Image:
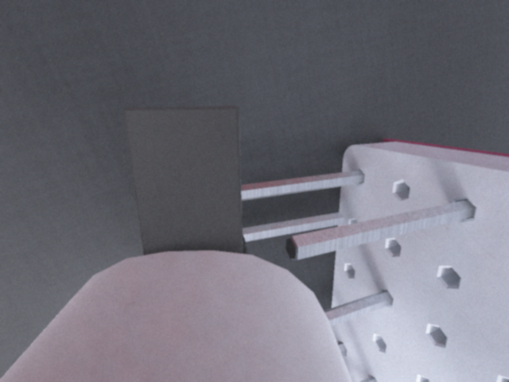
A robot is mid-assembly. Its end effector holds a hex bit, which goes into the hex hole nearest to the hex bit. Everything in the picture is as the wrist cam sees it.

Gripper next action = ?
Tilt the hex bit's rear end 2 deg towards the camera, pivoting on its leading end. Move the hex bit 0.0056 m down in the image and 0.0030 m away from the camera. Then guide it straight in.

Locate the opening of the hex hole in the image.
[353, 226]

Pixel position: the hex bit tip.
[340, 218]

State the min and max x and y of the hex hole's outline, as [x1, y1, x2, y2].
[349, 219, 358, 233]

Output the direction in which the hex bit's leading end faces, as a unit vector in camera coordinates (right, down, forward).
[0.94, -0.11, 0.33]

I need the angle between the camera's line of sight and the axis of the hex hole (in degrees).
51 deg

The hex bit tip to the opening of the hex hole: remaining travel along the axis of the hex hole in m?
0.0094 m

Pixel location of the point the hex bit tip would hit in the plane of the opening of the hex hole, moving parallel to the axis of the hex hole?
[354, 215]
